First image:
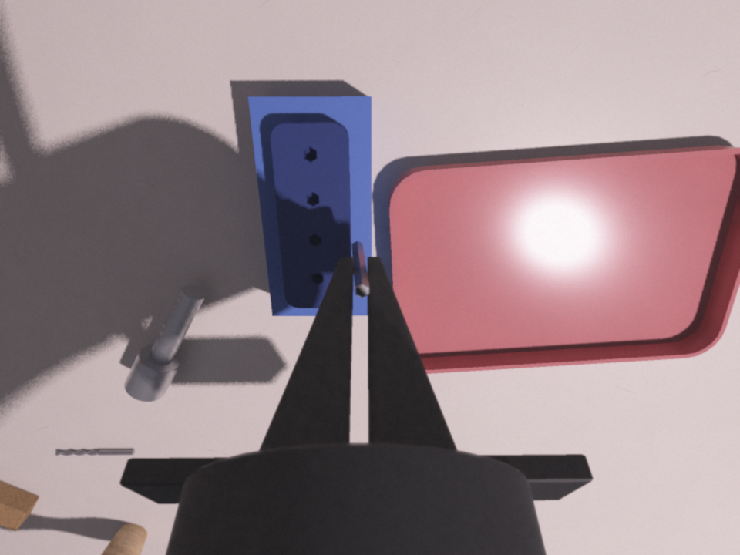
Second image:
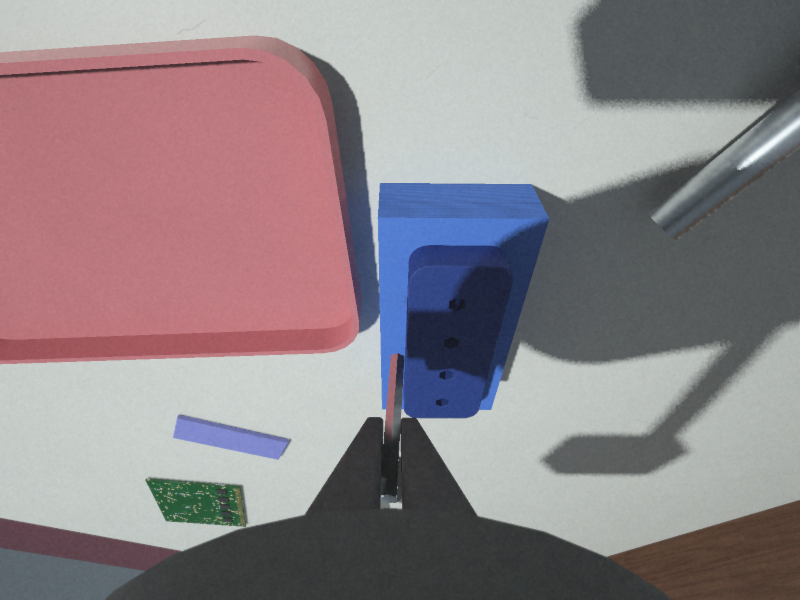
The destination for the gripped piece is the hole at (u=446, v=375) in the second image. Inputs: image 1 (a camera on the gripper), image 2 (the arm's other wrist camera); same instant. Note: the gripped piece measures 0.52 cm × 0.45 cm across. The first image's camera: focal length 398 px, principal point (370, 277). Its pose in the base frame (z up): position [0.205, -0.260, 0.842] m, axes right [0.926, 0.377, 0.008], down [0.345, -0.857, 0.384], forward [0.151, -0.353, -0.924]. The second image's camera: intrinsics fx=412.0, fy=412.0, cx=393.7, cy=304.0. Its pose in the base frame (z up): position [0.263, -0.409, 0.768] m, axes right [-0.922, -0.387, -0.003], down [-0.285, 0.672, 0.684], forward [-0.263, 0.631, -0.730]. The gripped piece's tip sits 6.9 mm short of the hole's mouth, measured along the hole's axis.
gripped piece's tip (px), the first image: (357, 246)
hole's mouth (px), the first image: (312, 199)
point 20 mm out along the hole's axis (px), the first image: (306, 209)
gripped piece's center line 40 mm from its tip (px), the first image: (361, 282)
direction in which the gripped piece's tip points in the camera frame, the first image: [-0.06, -0.38, 0.92]
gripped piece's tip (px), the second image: (397, 357)
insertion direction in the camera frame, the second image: [0.00, -0.68, 0.73]
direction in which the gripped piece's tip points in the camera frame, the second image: [0.06, -0.68, 0.73]
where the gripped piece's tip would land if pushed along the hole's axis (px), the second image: (397, 341)
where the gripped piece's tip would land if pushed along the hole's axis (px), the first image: (357, 241)
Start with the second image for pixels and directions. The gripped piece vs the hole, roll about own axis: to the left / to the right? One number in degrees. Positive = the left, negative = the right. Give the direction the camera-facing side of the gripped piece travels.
0
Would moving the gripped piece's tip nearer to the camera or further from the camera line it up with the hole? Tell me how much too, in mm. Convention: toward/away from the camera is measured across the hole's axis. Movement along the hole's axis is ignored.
further, 20.6 mm
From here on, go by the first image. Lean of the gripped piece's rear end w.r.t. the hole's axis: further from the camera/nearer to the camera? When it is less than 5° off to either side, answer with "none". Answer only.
none
